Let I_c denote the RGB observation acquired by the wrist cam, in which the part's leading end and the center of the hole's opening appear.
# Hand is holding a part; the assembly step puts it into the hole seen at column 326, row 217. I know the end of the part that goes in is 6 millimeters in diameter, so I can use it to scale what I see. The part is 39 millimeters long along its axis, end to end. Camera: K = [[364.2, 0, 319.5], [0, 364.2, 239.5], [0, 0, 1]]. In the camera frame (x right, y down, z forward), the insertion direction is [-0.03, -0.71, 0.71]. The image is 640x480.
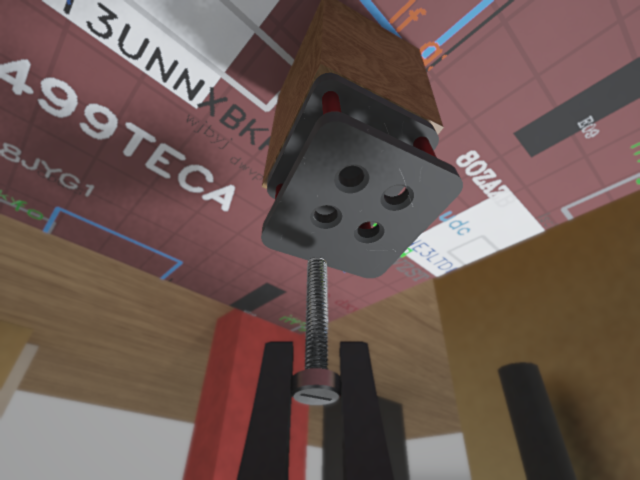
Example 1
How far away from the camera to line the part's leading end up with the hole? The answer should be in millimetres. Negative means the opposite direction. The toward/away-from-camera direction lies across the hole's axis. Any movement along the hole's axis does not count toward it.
-12.5
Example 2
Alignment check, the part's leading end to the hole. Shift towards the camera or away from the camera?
Towards
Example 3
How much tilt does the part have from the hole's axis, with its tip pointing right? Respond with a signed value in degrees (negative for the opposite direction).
2
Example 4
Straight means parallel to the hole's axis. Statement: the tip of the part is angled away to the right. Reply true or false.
true
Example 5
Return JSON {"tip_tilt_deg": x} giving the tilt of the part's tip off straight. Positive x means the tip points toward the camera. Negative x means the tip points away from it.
{"tip_tilt_deg": 2}
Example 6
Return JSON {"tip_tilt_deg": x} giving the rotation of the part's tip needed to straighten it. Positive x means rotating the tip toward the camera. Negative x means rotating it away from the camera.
{"tip_tilt_deg": -2}
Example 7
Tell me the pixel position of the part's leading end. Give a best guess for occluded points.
[317, 262]
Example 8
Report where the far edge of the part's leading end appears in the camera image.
[317, 268]
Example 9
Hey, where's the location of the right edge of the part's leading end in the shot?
[326, 262]
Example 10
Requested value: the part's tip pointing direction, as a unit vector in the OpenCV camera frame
[0.00, -0.73, 0.68]
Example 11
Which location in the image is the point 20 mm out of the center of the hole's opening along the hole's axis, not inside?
[329, 270]
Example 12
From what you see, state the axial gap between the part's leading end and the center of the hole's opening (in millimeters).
6.2 mm
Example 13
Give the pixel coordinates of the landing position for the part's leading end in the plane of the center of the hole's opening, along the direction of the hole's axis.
[316, 247]
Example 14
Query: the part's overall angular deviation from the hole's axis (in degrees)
3°
